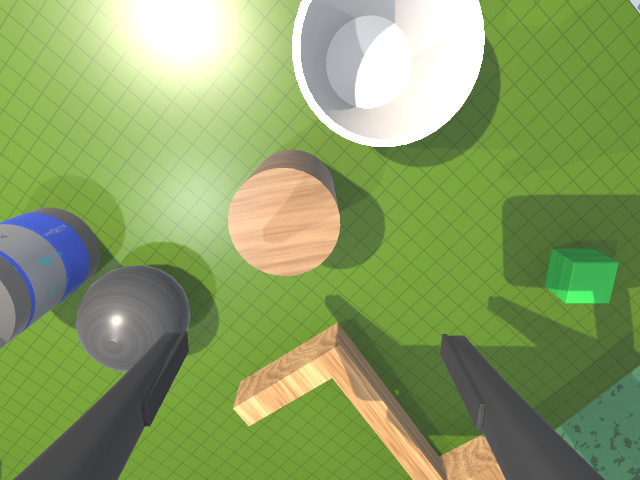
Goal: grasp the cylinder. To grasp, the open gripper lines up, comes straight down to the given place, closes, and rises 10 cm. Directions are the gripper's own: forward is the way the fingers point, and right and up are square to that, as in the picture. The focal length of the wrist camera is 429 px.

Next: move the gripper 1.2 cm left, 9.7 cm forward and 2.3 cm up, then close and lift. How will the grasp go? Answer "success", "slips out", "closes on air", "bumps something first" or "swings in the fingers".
success

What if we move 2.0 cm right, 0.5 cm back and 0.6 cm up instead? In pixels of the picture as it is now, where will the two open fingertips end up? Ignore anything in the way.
(244, 334) and (508, 337)

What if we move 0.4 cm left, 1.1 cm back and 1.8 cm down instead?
(170, 404) and (432, 407)

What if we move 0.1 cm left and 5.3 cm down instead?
(195, 462) and (423, 463)

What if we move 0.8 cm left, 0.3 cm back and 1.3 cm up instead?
(158, 308) and (423, 311)

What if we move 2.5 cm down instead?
(193, 402) and (433, 404)

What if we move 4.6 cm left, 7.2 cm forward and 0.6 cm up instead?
(136, 251) and (311, 253)
